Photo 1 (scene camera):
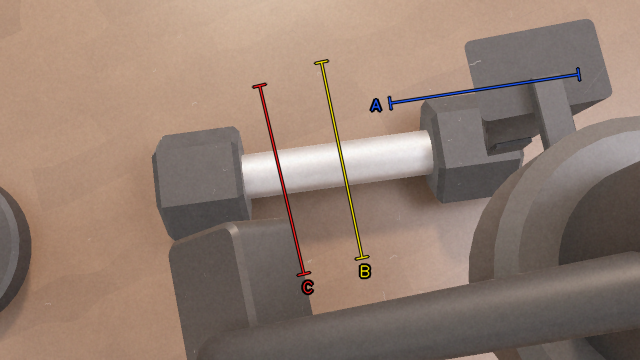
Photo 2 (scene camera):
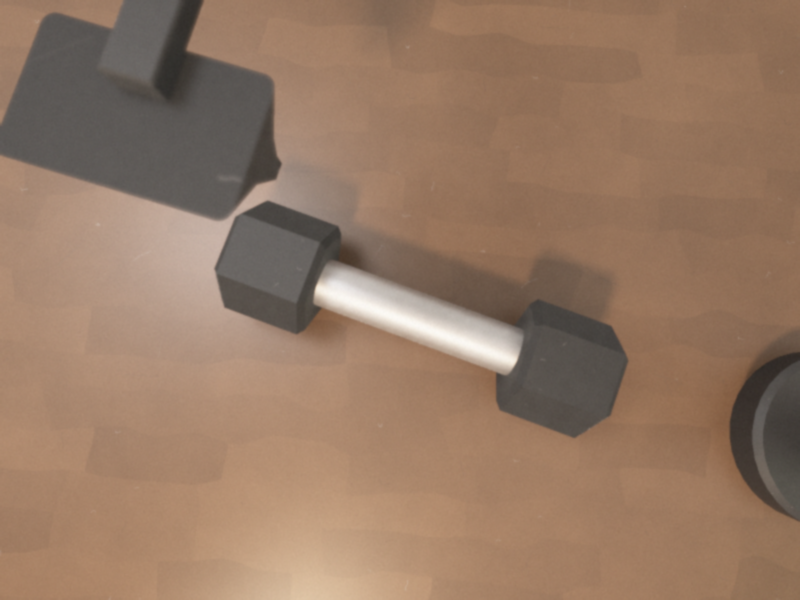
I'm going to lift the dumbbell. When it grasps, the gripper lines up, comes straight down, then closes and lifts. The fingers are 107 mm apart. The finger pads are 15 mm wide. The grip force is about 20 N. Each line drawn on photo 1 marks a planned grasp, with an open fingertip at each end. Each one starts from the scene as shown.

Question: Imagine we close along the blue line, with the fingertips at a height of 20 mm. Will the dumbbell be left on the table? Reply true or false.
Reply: true

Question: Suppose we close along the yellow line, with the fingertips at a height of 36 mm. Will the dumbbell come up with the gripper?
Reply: No

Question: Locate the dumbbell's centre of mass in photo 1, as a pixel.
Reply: (337, 164)
